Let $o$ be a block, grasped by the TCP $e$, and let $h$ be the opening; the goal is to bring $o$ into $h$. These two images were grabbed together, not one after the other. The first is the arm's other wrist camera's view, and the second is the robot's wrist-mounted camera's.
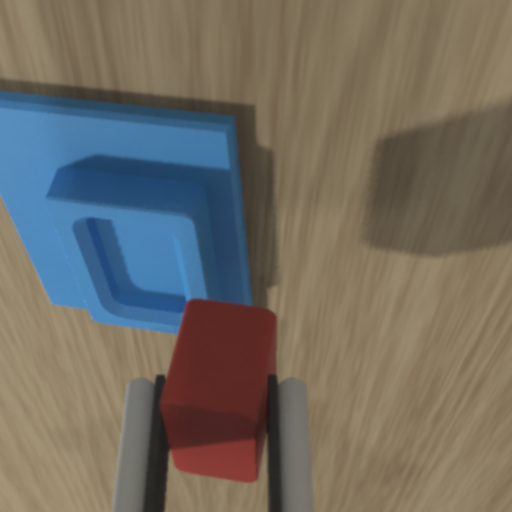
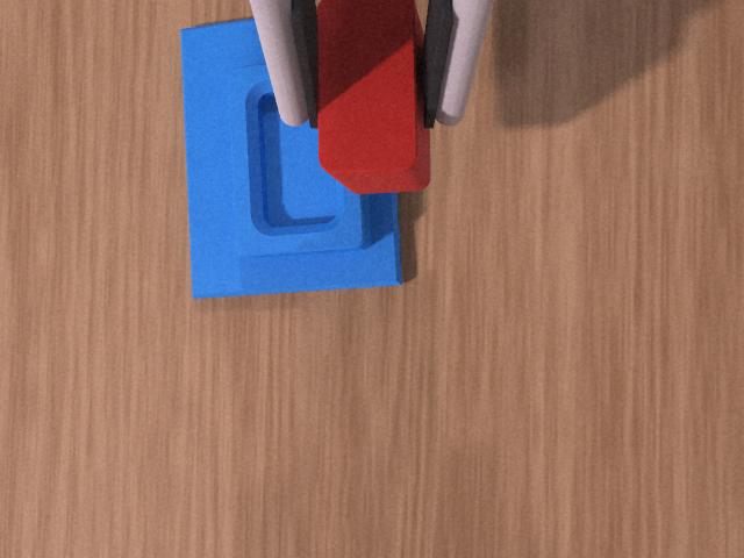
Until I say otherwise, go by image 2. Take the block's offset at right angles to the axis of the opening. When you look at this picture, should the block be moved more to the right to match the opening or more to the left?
left
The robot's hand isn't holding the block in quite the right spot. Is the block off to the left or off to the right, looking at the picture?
It's off to the right.
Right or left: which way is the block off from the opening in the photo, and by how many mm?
Right, 22.1 mm
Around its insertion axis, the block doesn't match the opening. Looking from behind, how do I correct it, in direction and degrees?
Counter-clockwise by 2°
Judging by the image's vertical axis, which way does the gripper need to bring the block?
Down
